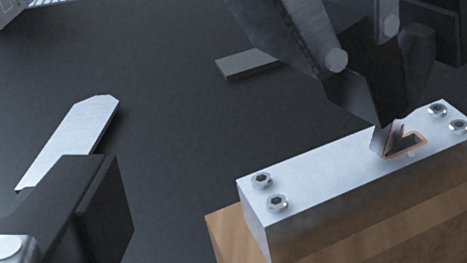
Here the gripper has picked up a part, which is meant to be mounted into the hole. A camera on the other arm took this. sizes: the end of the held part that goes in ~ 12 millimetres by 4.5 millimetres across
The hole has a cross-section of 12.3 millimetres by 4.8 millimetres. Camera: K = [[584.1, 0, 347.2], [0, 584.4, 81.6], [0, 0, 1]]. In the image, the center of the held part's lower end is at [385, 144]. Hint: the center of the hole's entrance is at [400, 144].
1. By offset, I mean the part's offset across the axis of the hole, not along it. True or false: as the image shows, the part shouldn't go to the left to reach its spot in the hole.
True

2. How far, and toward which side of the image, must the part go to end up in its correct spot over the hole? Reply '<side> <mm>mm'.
right 4.1mm

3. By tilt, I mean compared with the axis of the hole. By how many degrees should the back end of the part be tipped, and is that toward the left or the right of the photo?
17°, toward the left.

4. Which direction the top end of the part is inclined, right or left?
It is inclined to the right.

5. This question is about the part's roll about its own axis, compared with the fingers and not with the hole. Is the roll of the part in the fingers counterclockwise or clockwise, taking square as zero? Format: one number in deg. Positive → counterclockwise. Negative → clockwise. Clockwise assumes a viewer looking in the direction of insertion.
14

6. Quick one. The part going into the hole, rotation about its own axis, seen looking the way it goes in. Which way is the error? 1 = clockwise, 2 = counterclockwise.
2

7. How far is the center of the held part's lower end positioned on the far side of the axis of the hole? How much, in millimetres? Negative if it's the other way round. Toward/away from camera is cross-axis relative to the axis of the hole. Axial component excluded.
-2.1

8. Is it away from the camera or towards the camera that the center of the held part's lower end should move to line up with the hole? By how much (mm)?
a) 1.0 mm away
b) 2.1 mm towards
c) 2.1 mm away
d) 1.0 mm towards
c

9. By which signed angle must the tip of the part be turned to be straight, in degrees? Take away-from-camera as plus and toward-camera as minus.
+7°

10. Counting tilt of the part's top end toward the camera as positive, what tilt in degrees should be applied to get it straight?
7°
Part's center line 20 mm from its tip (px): [404, 79]
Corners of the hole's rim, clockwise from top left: [376, 148], [414, 132], [423, 141], [386, 157]
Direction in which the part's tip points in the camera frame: [-0.22, 0.88, 0.42]
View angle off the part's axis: 61 deg
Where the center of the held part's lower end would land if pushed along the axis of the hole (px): [385, 150]
